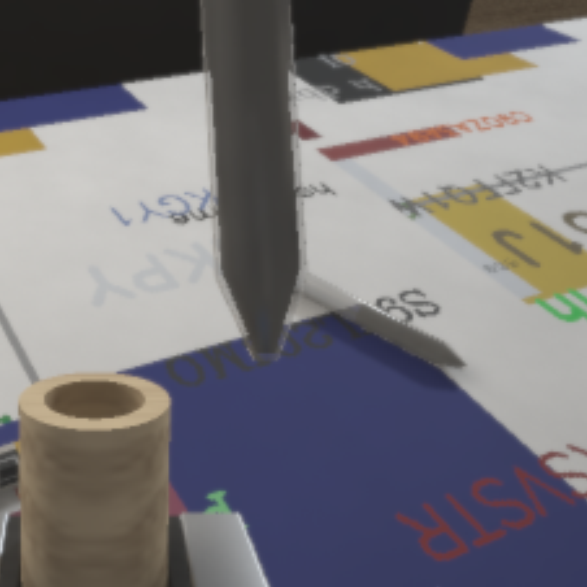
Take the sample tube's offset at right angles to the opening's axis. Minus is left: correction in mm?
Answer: -17.3 mm

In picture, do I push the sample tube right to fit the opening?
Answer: No

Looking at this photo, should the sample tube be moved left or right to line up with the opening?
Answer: It should be moved left.

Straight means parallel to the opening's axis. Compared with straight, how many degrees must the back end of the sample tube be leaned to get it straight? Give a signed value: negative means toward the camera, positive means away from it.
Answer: -17°

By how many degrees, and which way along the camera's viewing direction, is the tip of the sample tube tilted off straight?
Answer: 17° toward the camera

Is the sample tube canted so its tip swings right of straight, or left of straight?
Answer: Right

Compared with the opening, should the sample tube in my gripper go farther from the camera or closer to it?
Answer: It should go farther from the camera.
